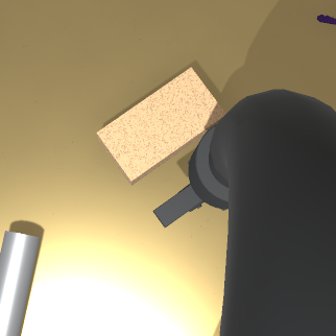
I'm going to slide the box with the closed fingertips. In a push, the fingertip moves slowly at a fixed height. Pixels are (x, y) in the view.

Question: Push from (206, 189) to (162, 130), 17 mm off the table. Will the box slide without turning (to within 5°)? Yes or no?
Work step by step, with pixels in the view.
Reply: In the view, it goes mostly up.
The center of mass is at (160, 127).
The push's line passes through the center of mass.
Pushing up, through the center of mass, slides it with almost no turn.
Answer: Yes
